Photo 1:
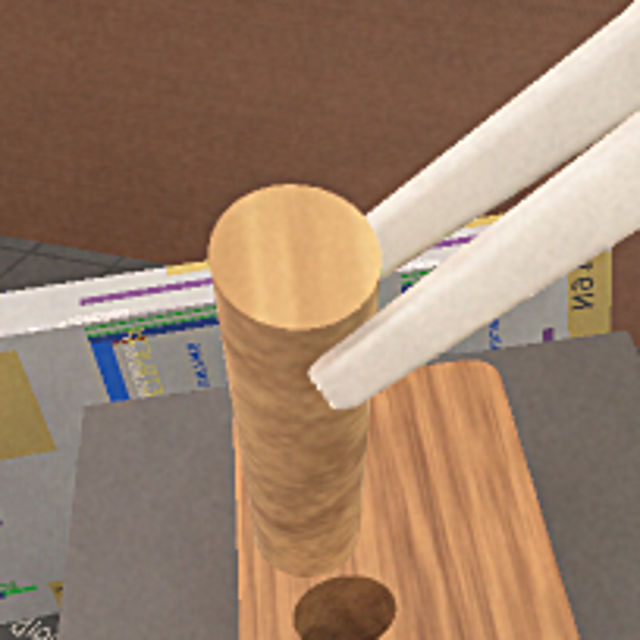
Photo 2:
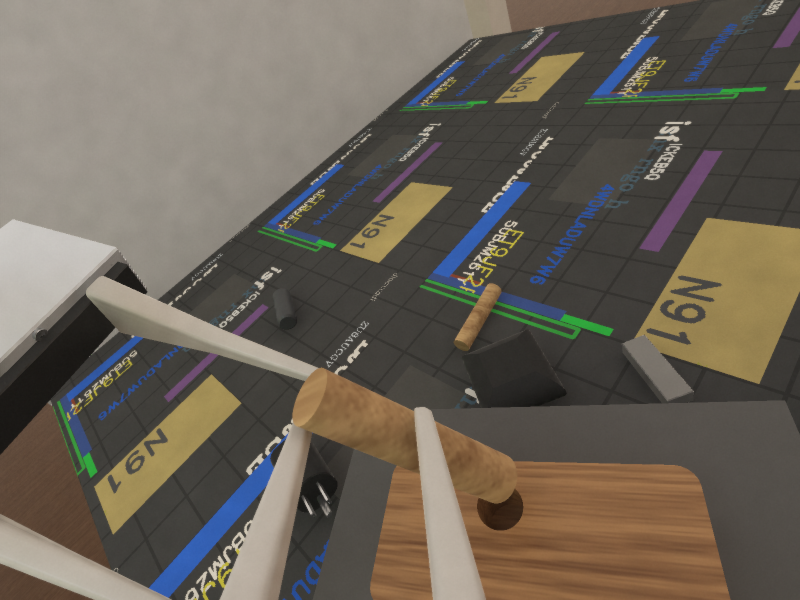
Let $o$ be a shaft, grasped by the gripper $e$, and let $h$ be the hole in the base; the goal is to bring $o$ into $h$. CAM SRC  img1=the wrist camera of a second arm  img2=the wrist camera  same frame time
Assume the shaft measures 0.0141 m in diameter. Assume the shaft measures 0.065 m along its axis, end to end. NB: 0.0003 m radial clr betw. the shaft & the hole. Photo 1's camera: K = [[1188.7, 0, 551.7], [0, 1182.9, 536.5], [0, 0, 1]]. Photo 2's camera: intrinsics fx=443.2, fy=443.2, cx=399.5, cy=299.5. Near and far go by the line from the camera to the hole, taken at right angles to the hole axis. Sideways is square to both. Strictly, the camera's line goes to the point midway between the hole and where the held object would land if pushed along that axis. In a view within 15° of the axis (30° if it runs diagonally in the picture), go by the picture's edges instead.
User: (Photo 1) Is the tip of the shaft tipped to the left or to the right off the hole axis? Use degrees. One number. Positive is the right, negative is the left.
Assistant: -4
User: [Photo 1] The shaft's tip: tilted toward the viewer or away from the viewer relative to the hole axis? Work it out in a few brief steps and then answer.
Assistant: If it were straight, the shaft would be seen about 47° from end-on
It's seen about 20° from end-on
Its top leans 47 - 20 = 27° toward the viewer, so its tip points away from the viewer
=> Away
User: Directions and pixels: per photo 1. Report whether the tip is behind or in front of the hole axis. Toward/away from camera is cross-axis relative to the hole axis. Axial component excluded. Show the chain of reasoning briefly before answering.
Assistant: Photo 1: tip at [307, 527], hole at [344, 612]
Photo 2: tip at [497, 478], hole at [499, 505]
Let g be the gap along the axis, d the offset away from photo 1's camera, and s the offset to the right in photo 1
s ≈ -2.5 mm
In photo 1 it looks 12.2 mm out along the axis: 0.68 g + 0.73 d + 0.01 s = 12.2
In photo 2 it looks 6.4 mm out along the axis: 0.39 g - 0.46 d - 0.79 s = 6.4
Solving: g = 14.8 mm, d = 2.9 mm
=> Behind
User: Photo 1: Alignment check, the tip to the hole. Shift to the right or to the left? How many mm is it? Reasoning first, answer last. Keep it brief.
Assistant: Tip at [307, 527], hole at [344, 612]
Gap along the axis ≈ 14.8 mm
Pushed straight in, it lands at [324, 601]
Its miss has a component of 17.8 px to the left
Scale that way ≈ 7.16 px/mm
Offset = 17.8 / 7.16 = 2.5 mm
=> Right, 2.5 mm
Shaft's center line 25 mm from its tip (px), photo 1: [304, 452]
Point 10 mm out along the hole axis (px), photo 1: [334, 563]
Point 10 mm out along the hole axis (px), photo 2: [492, 493]
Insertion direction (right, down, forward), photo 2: [0.37, 0.67, 0.64]
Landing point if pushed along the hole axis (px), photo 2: [508, 497]
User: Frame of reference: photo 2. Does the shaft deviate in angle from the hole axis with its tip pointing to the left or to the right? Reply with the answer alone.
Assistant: Right
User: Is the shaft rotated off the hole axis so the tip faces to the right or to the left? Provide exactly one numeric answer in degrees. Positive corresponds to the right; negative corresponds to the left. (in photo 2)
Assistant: 26
